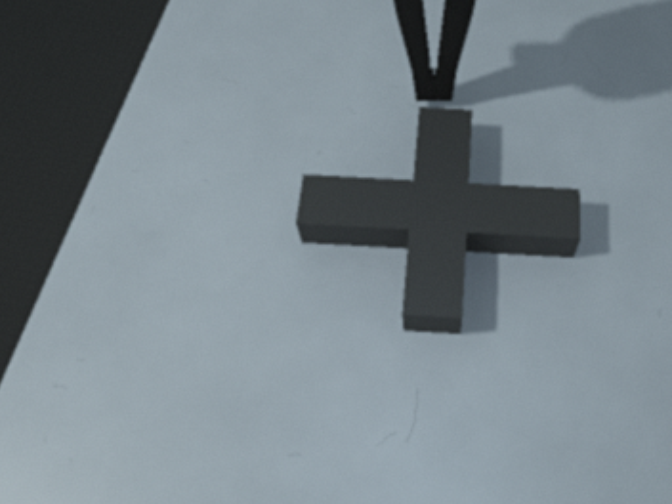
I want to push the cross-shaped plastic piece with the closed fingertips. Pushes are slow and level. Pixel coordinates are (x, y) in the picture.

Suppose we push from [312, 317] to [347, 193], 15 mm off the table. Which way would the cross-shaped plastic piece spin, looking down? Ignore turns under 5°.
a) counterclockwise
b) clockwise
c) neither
b
